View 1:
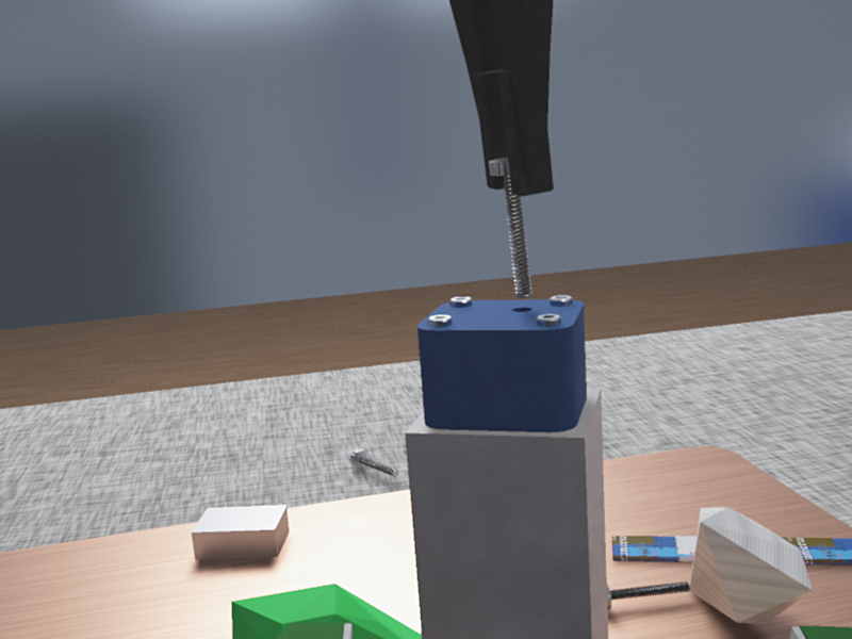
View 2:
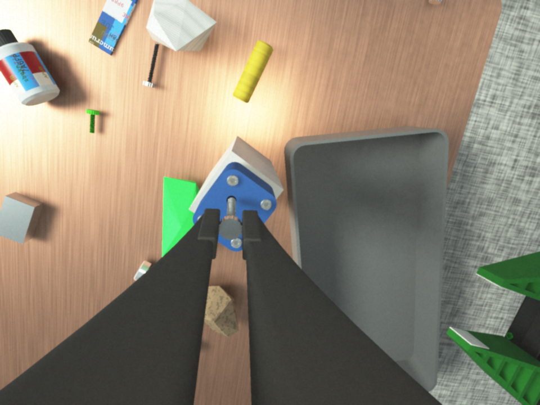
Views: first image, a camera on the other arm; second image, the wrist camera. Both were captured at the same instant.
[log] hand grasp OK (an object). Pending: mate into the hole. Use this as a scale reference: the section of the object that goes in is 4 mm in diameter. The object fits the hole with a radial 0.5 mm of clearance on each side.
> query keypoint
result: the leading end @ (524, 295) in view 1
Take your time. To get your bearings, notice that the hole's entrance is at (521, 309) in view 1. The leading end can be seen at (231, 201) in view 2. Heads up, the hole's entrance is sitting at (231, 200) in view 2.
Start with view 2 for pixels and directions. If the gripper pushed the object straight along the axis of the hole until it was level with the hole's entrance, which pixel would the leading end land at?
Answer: (232, 199)
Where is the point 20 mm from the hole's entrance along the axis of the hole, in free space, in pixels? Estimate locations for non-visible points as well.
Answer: (229, 212)
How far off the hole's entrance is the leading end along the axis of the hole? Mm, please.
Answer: 3.4 mm
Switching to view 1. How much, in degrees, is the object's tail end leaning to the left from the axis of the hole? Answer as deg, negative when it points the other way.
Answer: 3
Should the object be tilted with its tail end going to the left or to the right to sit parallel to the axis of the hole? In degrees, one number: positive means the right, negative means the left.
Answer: 3
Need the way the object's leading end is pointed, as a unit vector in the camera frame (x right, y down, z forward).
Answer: [0.14, 0.95, 0.27]
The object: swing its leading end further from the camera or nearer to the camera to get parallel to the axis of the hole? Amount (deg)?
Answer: nearer, 4°
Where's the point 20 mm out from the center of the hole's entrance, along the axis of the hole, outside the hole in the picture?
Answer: (517, 227)
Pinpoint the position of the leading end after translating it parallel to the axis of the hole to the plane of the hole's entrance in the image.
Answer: (524, 309)
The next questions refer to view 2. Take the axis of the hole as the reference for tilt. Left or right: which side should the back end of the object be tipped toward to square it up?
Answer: Left
